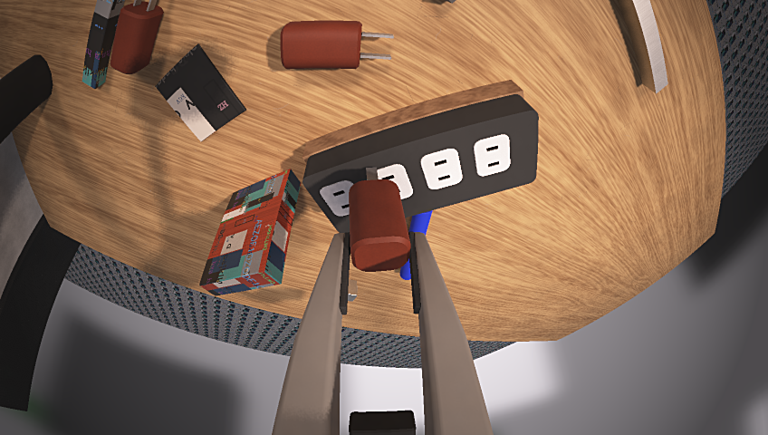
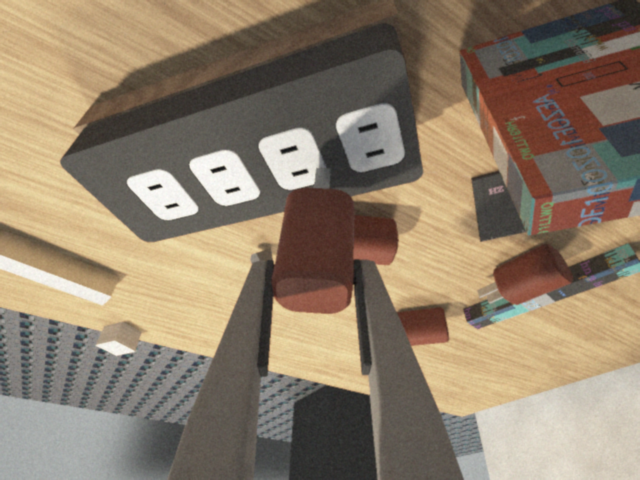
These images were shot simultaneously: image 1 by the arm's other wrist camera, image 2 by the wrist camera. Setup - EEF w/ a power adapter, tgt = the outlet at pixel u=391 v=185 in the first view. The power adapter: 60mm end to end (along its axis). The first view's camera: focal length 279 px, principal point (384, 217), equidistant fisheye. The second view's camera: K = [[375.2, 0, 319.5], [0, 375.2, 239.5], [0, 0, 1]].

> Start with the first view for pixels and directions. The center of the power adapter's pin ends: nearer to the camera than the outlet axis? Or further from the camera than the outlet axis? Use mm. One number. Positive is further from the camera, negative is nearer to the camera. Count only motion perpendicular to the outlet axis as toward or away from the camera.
-10
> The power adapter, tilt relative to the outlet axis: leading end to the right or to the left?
left
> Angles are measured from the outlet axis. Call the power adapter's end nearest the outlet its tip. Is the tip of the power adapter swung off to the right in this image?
No.
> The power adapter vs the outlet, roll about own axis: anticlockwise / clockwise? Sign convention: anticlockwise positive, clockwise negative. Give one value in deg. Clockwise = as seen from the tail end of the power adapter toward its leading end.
-19
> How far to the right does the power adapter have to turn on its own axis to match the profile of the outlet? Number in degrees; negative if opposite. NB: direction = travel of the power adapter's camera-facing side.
-19
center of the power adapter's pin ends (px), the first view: (371, 176)
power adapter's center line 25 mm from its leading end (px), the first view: (374, 205)
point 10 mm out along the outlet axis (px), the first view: (392, 196)
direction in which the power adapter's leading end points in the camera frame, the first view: [-0.11, -0.73, 0.68]
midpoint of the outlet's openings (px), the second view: (294, 161)
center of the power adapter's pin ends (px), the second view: (323, 180)
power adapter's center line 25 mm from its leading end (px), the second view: (319, 222)
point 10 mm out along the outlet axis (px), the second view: (293, 177)
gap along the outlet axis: 1 mm
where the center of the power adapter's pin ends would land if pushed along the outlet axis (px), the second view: (323, 178)
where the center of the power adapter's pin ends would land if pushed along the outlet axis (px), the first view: (371, 175)
